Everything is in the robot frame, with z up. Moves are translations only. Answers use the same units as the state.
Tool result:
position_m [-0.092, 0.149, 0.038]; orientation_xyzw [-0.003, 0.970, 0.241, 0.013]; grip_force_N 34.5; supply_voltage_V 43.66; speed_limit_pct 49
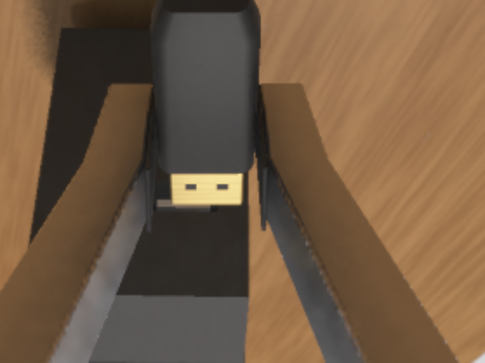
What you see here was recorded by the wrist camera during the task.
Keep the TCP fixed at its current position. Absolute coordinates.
[-0.092, 0.149, 0.038]
